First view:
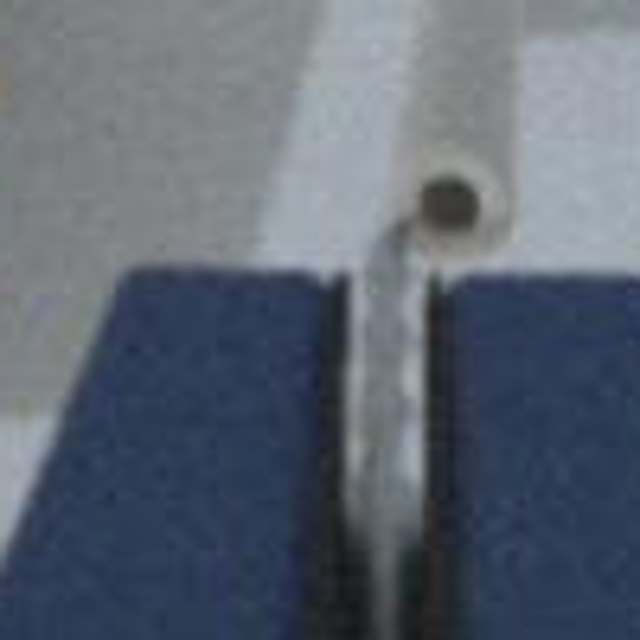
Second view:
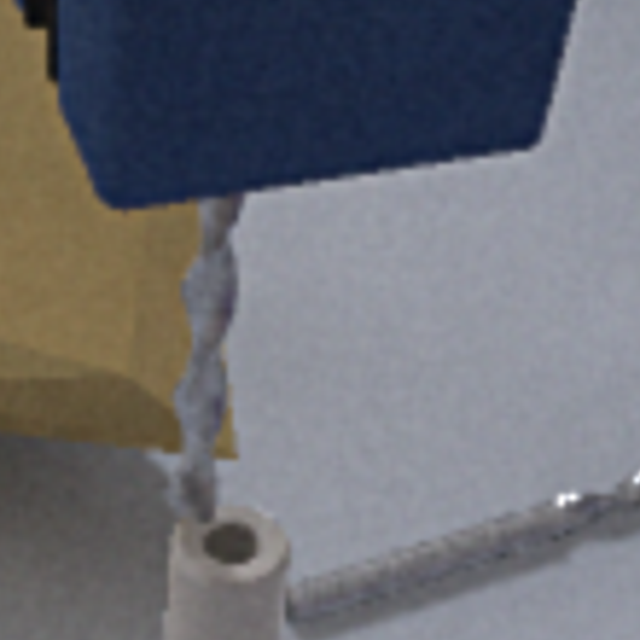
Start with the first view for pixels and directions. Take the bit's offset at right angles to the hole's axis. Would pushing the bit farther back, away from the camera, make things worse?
Yes
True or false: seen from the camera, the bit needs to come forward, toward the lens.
True
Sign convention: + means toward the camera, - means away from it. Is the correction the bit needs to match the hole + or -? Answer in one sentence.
The correction is +.
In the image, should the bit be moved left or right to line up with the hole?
Right
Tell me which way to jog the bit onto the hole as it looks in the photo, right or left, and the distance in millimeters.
Right, 2.7 millimeters
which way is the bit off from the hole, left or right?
left
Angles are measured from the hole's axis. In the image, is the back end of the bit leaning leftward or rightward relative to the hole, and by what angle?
Rightward, 3°
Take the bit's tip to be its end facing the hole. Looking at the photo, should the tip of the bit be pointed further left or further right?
It should be pointed further right.
